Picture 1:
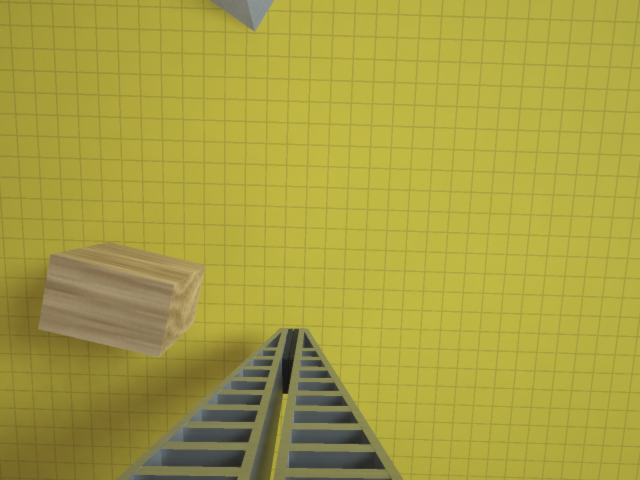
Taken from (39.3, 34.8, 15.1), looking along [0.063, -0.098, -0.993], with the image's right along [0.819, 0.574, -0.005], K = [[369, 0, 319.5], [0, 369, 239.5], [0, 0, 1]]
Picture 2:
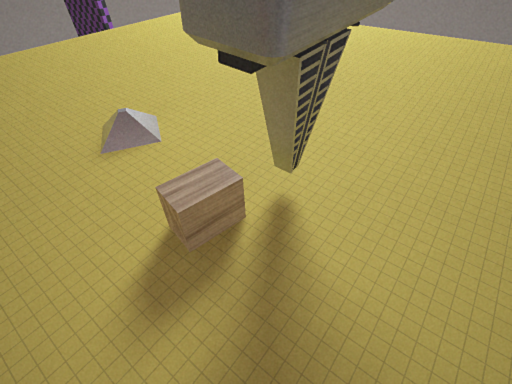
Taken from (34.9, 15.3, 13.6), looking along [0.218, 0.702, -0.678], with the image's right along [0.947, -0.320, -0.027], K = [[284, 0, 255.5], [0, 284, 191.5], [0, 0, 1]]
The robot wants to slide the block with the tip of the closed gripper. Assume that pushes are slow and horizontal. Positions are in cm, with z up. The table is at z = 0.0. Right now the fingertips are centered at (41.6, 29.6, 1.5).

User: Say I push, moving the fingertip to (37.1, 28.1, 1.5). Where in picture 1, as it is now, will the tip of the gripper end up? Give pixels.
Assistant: (172, 309)

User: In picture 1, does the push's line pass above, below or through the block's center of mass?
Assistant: Through it

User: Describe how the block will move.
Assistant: It slides along with almost no turn.

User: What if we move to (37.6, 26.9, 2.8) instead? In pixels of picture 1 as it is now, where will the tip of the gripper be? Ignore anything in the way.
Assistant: (151, 355)

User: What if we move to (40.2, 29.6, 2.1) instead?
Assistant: (260, 327)
